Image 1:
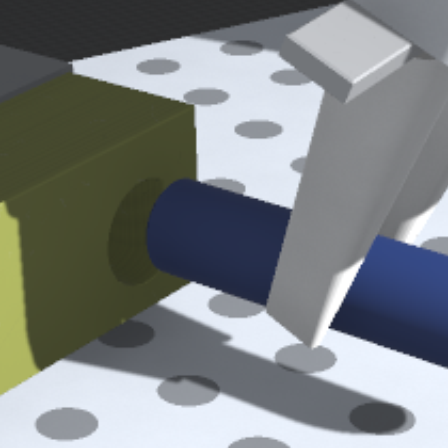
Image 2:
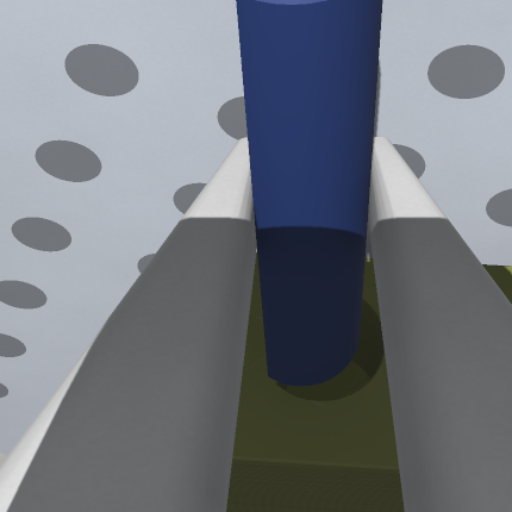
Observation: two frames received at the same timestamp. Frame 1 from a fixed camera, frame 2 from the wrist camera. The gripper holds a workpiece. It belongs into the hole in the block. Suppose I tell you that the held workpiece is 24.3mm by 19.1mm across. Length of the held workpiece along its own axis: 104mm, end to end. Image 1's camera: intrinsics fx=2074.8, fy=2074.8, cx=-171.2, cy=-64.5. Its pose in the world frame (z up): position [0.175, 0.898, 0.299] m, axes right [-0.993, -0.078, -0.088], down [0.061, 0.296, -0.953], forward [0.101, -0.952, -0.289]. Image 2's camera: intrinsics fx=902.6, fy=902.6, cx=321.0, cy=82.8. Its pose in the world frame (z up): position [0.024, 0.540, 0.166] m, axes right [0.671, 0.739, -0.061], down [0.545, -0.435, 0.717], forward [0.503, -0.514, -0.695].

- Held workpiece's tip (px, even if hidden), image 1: [173, 224]
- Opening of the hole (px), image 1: [143, 232]
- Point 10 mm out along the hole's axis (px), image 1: [175, 243]
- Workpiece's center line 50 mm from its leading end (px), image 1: [343, 278]
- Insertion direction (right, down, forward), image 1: [-0.68, -0.15, 0.72]
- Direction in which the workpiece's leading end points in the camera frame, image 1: [-0.68, -0.15, 0.72]
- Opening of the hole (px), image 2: [321, 338]
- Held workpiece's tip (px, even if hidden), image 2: [302, 334]
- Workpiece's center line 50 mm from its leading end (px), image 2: [298, 189]
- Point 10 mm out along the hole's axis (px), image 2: [321, 315]
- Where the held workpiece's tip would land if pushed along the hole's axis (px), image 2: [302, 348]
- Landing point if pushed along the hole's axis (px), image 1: [153, 217]
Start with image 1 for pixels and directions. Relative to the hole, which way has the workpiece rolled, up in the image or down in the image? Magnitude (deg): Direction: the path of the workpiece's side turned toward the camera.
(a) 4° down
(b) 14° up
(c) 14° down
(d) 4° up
a
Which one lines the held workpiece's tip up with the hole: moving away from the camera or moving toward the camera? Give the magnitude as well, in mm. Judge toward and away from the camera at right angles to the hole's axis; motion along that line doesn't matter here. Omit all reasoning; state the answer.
Toward, 2 mm
